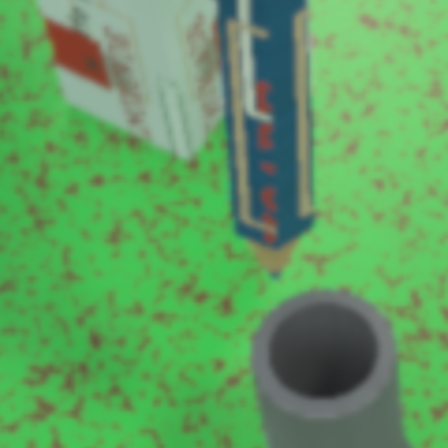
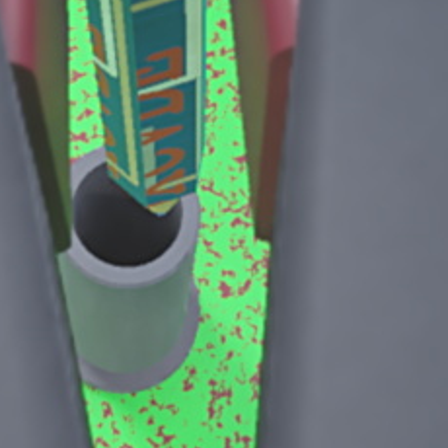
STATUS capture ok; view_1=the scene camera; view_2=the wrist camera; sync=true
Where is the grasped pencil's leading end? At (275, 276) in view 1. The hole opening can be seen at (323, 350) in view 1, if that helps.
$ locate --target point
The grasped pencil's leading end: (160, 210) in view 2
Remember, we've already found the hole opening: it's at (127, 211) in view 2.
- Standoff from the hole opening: 12 mm
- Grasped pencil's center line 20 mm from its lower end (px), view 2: (155, 131)
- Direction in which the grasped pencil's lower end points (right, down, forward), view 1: [-0.06, 0.51, 0.86]

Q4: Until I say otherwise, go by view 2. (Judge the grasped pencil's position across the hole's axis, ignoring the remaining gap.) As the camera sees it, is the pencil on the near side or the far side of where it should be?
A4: the near side

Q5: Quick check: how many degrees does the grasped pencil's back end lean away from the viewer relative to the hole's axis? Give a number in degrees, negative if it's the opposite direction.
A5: 0.3
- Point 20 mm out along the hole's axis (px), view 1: (311, 262)
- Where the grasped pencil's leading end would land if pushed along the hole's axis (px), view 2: (156, 249)
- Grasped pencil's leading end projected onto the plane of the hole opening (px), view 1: (284, 328)
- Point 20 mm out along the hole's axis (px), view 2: (129, 140)

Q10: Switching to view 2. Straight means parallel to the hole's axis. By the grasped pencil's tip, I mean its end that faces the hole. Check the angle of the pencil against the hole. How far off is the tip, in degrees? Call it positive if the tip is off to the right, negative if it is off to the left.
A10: +3.3°

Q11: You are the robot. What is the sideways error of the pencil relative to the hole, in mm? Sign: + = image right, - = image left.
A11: +4 mm

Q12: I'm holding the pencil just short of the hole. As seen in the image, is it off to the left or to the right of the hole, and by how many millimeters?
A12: To the right, 4 mm
